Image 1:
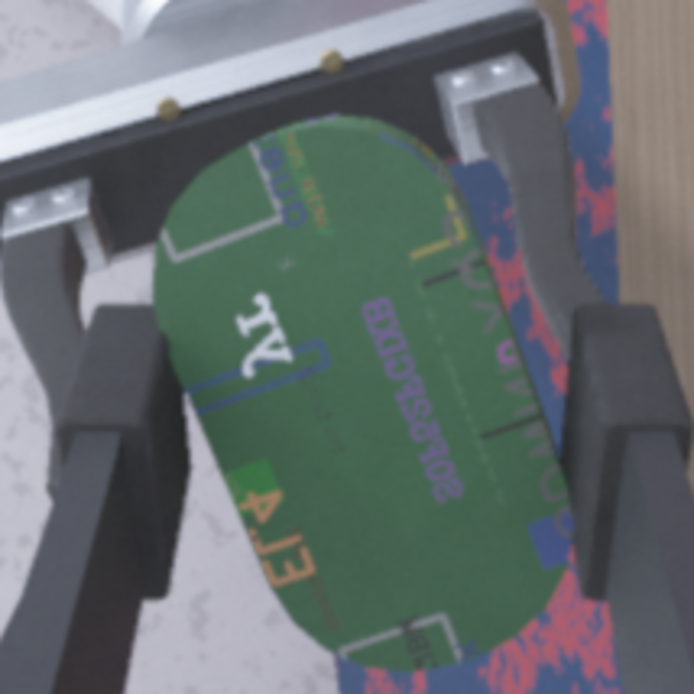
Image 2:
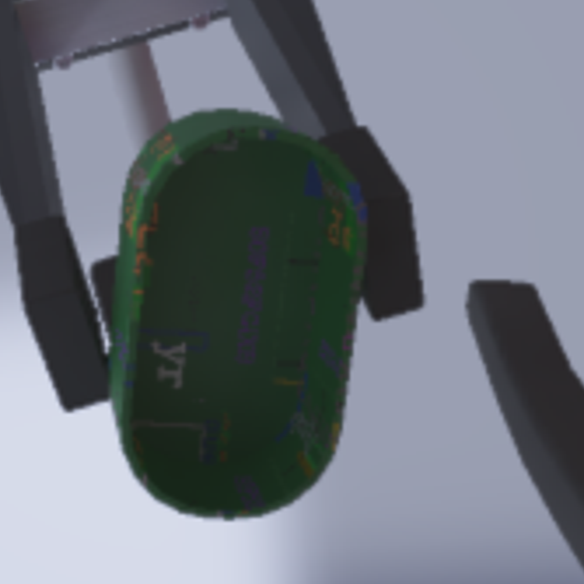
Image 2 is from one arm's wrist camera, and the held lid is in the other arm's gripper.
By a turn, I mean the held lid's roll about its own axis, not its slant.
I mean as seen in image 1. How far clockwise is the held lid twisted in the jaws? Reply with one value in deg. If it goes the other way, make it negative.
-21

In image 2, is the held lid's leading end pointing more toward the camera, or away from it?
toward
